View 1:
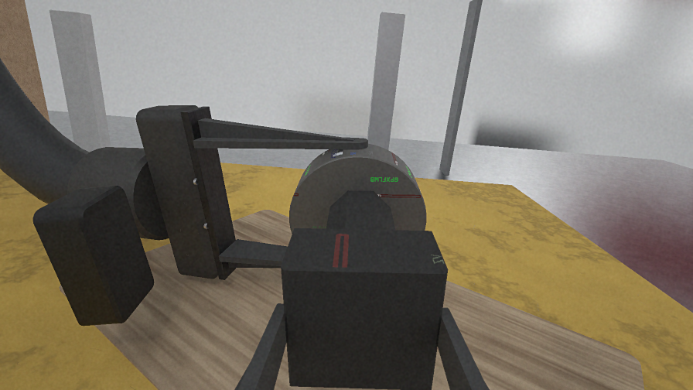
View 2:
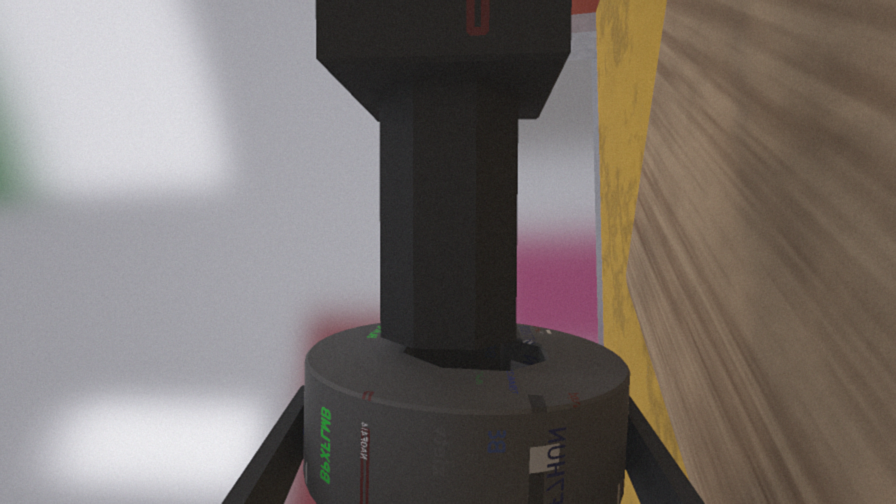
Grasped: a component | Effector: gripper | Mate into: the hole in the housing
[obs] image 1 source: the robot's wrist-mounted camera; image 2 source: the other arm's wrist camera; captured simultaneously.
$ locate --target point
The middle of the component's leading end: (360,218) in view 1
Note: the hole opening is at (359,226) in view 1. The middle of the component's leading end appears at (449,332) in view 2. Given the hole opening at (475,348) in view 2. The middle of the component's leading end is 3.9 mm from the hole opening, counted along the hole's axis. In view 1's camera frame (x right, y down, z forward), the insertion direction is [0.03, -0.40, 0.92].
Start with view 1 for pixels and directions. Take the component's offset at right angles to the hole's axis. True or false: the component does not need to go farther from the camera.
False
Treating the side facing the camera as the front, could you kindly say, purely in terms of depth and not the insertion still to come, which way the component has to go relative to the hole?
Toward the back
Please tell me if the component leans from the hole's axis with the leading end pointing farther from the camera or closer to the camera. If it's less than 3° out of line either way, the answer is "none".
none
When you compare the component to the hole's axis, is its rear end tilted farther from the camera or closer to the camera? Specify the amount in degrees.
Closer, 2°
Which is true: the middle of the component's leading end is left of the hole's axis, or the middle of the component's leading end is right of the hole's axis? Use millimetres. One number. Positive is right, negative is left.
0.2
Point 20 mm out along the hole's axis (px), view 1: (359,244)
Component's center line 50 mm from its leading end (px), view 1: (360,267)
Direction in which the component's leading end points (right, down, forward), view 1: [0.03, -0.38, 0.93]
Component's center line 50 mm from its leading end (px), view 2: (450,146)
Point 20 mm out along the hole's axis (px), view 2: (478,274)
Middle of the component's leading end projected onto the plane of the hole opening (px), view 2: (449,346)
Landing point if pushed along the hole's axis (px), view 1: (359,215)
